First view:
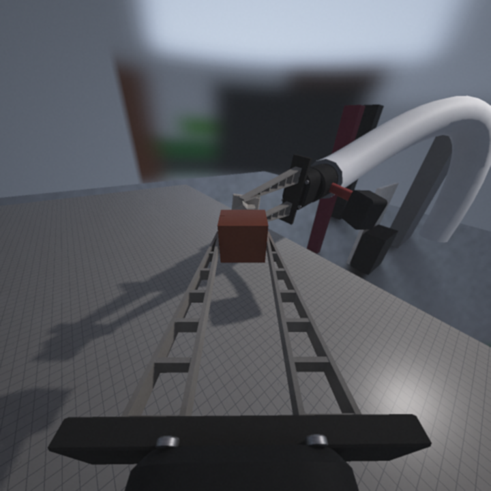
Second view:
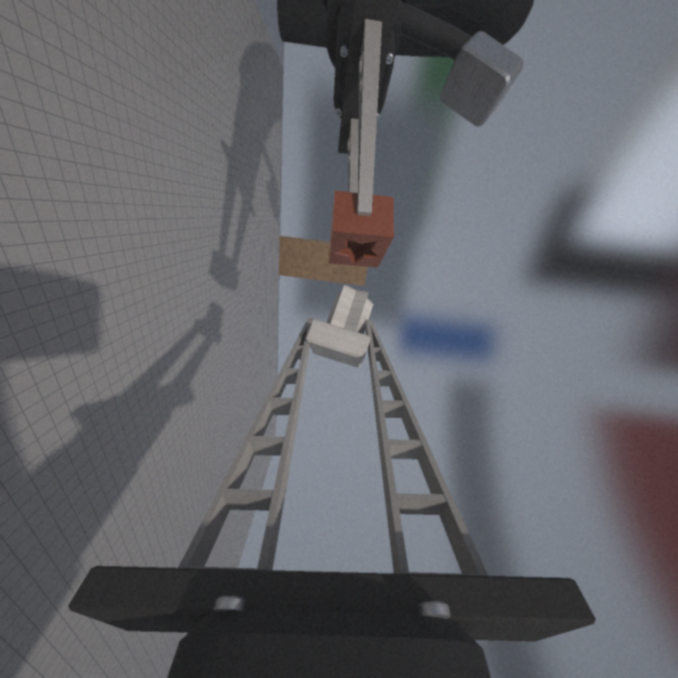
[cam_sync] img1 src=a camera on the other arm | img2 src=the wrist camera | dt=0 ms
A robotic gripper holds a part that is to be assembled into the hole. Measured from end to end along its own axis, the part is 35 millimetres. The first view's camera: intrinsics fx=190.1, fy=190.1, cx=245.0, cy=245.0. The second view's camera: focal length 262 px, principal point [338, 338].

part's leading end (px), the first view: [244, 214]
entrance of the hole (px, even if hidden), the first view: [242, 228]
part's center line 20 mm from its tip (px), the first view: [245, 210]
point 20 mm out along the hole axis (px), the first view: [243, 216]
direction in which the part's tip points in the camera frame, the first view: [-0.01, 0.33, -0.94]
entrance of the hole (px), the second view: [358, 251]
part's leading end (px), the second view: [355, 294]
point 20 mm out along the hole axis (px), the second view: [357, 284]
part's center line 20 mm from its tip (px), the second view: [344, 328]
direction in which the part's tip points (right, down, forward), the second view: [0.31, -0.92, 0.25]
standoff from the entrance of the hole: 26.5 mm
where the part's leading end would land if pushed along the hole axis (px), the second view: [356, 249]
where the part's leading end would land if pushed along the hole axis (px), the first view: [245, 229]
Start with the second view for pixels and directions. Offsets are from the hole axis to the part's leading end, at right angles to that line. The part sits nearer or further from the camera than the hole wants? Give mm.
Nearer, 1.9 mm.
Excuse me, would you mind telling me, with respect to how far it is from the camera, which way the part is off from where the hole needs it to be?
Too near the camera
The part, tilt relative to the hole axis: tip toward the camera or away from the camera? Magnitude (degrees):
away, 3.7 deg
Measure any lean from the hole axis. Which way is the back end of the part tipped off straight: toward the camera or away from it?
The back end is tipped toward the camera.
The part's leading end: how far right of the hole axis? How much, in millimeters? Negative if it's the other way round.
-0.7
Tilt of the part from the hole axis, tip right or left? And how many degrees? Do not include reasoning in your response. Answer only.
right, 15.8 deg
